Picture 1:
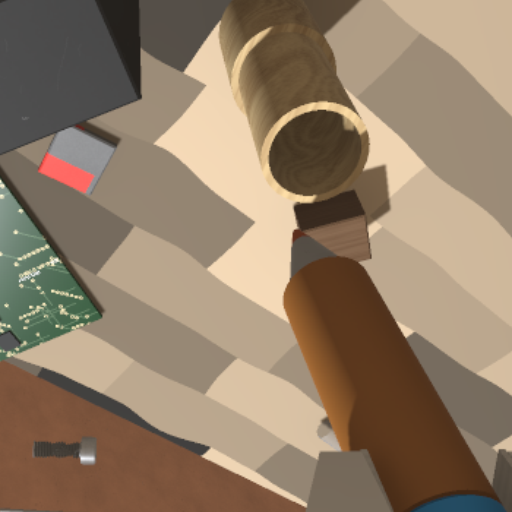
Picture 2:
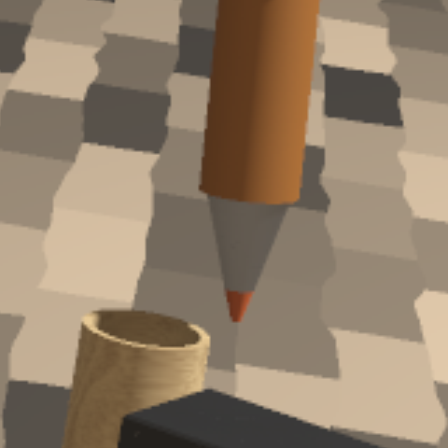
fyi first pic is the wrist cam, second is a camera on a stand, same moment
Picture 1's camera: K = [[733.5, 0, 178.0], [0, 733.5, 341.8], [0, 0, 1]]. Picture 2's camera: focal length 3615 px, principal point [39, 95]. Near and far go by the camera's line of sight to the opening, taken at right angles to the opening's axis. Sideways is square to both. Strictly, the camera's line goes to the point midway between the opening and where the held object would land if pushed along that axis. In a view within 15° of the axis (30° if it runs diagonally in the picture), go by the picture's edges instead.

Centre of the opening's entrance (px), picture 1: [315, 154]
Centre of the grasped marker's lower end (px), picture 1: [296, 232]
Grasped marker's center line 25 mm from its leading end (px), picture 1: [327, 295]
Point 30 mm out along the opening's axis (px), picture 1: [344, 226]
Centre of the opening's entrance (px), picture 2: [146, 329]
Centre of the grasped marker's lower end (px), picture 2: [236, 320]
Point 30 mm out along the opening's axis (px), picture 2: [171, 175]
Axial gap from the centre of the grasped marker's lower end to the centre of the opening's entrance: 1.7 mm
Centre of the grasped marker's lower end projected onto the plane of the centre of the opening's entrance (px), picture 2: [234, 329]
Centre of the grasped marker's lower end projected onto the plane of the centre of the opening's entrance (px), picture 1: [295, 228]
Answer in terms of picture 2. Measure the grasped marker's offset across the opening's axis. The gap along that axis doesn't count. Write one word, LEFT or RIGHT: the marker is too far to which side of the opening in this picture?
RIGHT
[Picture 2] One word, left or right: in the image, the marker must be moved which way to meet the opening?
left
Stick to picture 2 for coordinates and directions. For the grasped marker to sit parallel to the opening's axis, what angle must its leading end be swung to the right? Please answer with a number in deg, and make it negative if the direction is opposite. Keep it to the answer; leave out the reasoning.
-3.6
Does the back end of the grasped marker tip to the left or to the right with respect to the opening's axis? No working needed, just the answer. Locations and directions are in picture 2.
Left
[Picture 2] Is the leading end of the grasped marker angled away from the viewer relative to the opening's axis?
No
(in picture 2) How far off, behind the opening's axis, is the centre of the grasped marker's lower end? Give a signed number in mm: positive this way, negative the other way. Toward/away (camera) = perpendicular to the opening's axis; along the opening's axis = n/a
10.2
